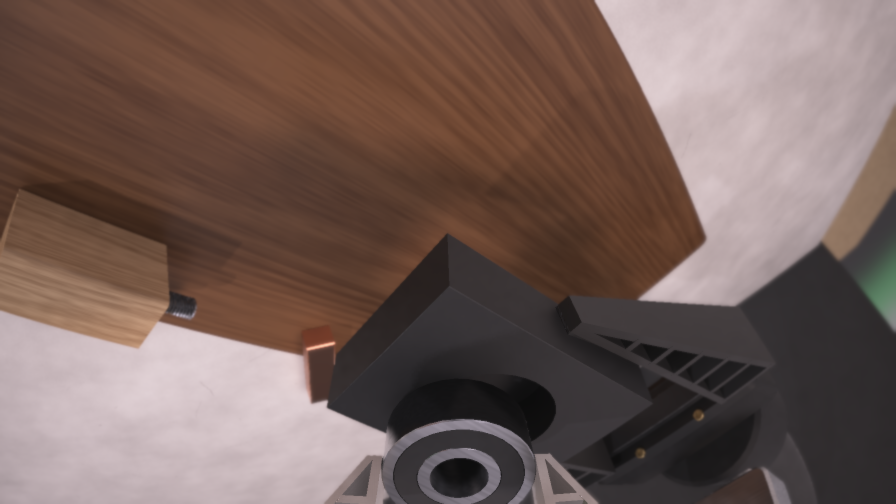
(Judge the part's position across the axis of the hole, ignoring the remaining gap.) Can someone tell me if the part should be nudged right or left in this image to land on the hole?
It should be nudged right.

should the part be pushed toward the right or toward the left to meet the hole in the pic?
toward the right

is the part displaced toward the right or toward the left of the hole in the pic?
toward the left

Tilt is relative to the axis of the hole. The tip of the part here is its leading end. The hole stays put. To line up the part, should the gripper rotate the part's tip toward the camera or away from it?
Rotate the tip 15.7° toward the camera.

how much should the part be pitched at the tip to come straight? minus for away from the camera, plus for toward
+15.7°
